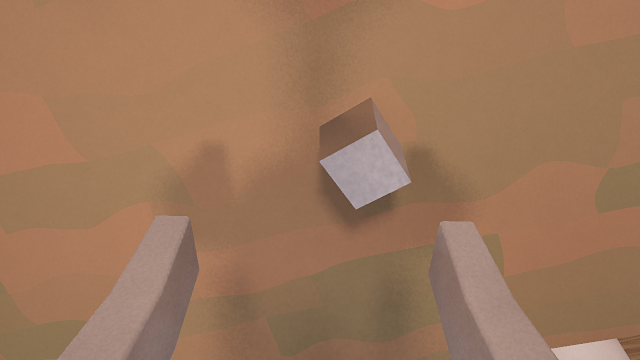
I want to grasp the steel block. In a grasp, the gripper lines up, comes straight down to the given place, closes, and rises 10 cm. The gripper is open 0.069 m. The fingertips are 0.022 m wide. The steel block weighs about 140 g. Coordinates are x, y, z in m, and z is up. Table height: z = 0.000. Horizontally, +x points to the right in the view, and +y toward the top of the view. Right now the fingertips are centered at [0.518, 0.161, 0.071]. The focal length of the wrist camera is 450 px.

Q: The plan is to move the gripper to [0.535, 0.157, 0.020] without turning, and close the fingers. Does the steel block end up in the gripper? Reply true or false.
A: true

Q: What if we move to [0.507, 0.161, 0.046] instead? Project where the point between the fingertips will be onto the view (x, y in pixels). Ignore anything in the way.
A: [283, 197]

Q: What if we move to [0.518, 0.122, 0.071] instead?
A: [315, 333]

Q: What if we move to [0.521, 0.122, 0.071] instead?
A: [324, 332]

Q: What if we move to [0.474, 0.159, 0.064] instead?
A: [171, 237]

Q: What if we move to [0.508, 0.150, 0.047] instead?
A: [286, 223]

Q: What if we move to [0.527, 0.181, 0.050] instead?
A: [344, 152]
